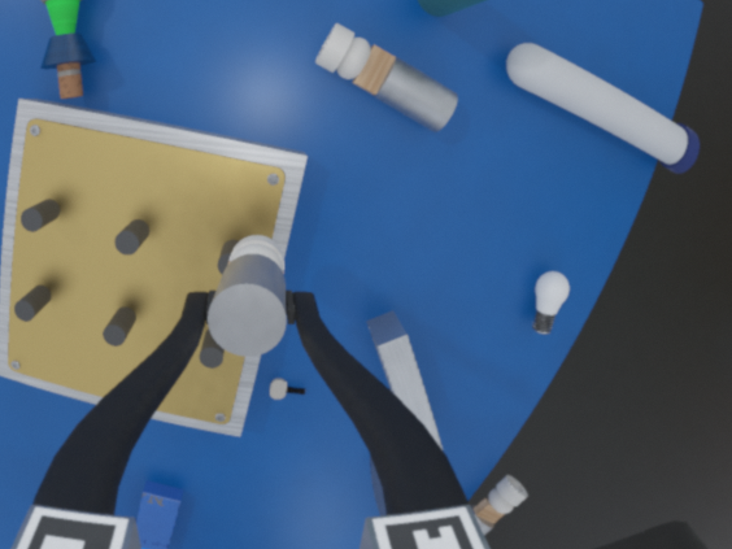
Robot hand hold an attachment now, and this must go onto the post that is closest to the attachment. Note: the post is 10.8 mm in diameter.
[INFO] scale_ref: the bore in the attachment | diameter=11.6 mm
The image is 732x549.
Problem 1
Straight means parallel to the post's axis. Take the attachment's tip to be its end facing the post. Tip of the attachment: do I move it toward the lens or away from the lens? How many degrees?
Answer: Toward the lens, 2.9°

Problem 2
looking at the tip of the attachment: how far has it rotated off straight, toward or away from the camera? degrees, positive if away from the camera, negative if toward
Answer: +2.9°

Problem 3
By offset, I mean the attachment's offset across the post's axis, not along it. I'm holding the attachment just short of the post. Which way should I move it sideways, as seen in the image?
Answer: Left.

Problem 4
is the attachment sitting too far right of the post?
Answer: yes

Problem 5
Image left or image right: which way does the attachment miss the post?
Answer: Image right

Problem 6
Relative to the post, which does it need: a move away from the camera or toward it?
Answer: away

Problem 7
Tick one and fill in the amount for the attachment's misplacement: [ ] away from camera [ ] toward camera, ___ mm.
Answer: Toward camera, 7.1 mm

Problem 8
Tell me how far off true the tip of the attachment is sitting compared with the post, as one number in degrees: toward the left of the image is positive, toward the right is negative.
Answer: -2.0°

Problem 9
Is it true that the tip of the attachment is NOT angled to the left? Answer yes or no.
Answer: yes

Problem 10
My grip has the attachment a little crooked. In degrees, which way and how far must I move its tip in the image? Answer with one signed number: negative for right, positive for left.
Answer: 2.0°
